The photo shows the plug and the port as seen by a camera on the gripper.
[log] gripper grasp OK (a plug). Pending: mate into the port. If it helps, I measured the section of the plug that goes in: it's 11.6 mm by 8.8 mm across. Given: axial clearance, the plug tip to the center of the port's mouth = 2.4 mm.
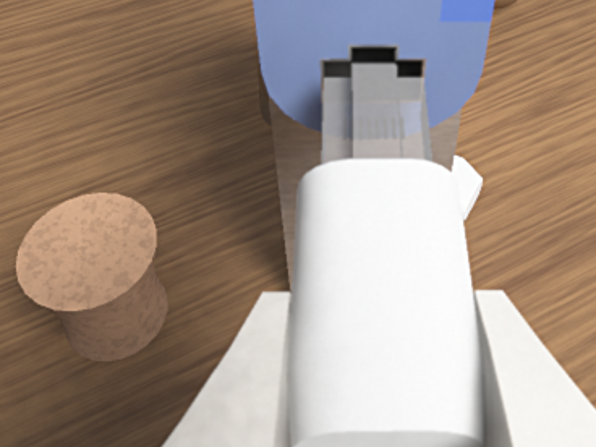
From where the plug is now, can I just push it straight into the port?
Yes. It's lined up and straight, so slide it straight in.
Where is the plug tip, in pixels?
(373, 95)
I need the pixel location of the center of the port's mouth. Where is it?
(372, 80)
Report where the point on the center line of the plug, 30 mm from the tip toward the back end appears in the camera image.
(382, 333)
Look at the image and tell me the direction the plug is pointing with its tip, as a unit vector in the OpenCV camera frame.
[-0.01, -0.70, 0.71]
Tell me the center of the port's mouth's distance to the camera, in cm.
9.1 cm
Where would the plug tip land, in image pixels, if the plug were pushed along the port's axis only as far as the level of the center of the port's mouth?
(372, 81)
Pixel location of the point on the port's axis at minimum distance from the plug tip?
(373, 94)
